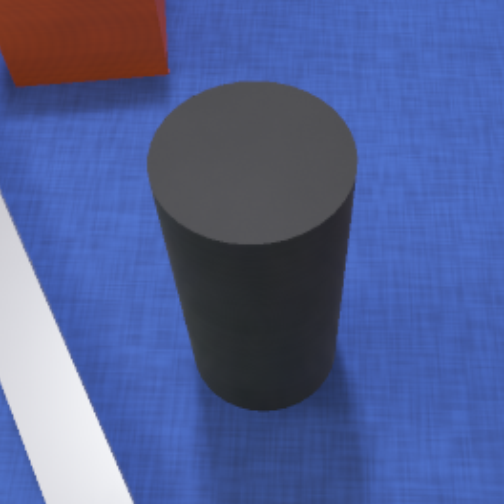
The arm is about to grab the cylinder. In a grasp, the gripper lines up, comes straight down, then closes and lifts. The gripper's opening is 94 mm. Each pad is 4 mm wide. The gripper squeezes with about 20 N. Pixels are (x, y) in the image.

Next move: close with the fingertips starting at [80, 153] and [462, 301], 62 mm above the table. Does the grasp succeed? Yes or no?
Yes
